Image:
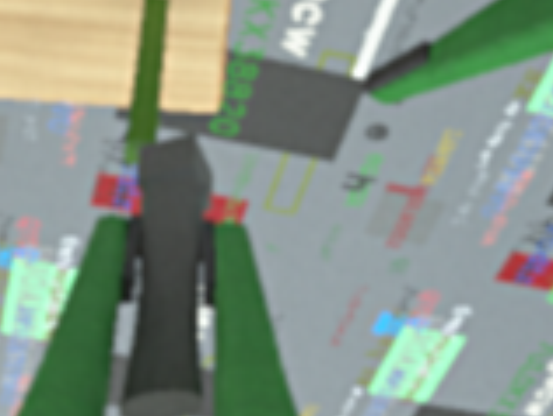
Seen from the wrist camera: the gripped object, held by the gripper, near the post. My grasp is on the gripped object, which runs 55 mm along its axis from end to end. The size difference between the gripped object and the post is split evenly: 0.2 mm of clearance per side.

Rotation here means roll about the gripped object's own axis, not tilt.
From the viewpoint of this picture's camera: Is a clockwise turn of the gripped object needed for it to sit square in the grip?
yes
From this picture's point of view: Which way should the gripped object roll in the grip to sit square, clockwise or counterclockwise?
clockwise
